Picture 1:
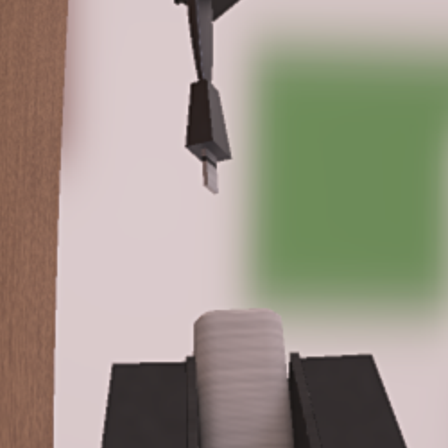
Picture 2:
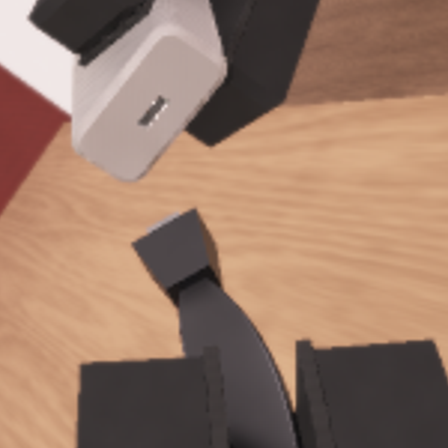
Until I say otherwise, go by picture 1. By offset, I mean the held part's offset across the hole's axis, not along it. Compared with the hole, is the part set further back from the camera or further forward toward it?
Further back
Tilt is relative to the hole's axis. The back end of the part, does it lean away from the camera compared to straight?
No
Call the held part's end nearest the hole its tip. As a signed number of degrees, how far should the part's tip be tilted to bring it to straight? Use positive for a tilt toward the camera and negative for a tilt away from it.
+11°
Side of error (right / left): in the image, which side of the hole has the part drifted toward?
Left
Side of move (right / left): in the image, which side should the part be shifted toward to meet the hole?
Right
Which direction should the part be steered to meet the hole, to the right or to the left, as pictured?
It should be steered to the right.
